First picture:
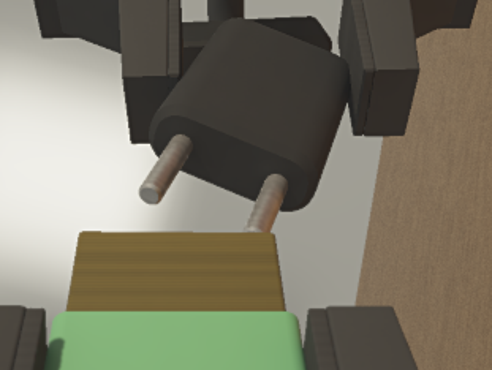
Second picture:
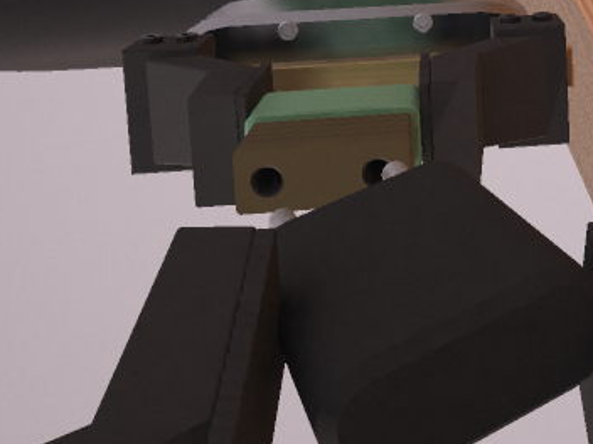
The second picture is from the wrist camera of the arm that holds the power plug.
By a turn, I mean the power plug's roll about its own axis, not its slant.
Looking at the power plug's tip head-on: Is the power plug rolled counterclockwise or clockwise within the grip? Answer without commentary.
Clockwise
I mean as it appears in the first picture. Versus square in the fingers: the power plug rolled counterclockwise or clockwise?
Clockwise
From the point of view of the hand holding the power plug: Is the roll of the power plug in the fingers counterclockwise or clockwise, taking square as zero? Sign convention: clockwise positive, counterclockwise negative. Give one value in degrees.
-17
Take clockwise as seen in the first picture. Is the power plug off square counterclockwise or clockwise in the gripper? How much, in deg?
17° clockwise
